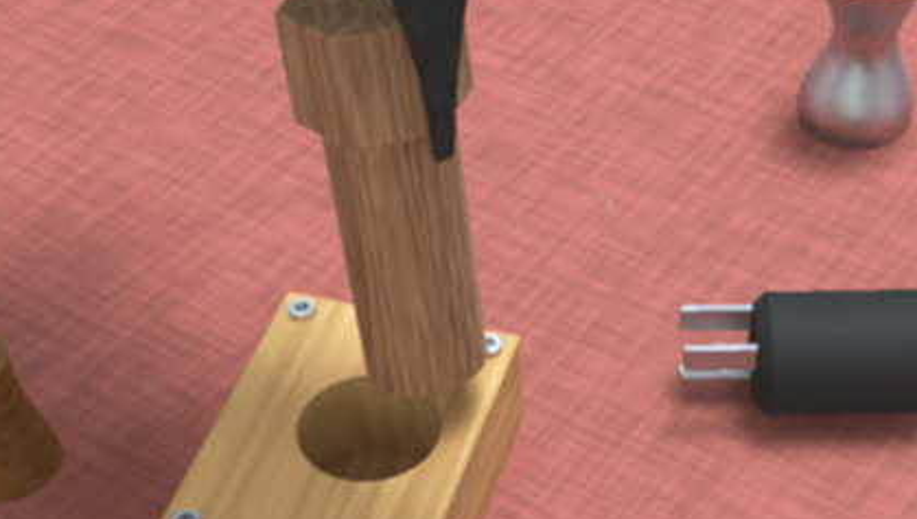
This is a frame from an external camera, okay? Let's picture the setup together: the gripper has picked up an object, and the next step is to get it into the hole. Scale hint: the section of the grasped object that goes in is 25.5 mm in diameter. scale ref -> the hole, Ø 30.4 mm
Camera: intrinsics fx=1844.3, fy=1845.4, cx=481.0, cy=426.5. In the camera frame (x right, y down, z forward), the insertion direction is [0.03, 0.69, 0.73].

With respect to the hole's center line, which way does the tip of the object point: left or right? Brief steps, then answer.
Tip at (426, 357)
50 mm back along its center line: (392, 149)
If it were straight, that would be at (411, 166)
The difference has a component of 17.1 px left
At about 5.33 px/mm, that's 17.1 / 5.33 = 3.2 mm
Its top leans asin(3.2 / 50) = 4° that way, so its tip points right
Final answer: right
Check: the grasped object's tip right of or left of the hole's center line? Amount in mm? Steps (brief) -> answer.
Tip at (426, 357), hole at (369, 427)
Gap along the axis ≈ 10.4 mm
Pushed straight in, it lands at (429, 392)
Its miss has a component of 63.0 px right
Scale that way ≈ 4.8 px/mm
Offset = 63.0 / 4.8 = 13.1 mm
Final answer: 13.1 mm right
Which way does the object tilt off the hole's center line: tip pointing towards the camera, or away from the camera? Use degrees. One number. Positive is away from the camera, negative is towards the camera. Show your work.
Tip at (426, 357)
50 mm back along its center line: (392, 149)
If it were straight, that would be at (411, 166)
The difference has a component of 21.3 px away from the camera
At about 3.34 px/mm, that's 21.3 / 3.34 = 6.4 mm
Its top leans asin(6.4 / 50) = 7° that way, so its tip points towards the camera
Final answer: -7
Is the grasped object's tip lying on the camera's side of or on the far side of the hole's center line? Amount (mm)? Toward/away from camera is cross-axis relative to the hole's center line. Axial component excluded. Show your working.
Tip at (426, 357), hole at (369, 427)
Gap along the axis ≈ 10.4 mm
Pushed straight in, it lands at (429, 392)
Its miss has a component of 28.5 px away from the camera
Scale that way ≈ 3.45 px/mm
Offset = 28.5 / 3.45 = 8.3 mm
Final answer: 8.3 mm to the far side
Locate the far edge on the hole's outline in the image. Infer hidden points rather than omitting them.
(365, 375)
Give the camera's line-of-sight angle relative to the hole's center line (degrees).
44
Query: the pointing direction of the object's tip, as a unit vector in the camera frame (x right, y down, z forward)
[0.11, 0.76, 0.64]
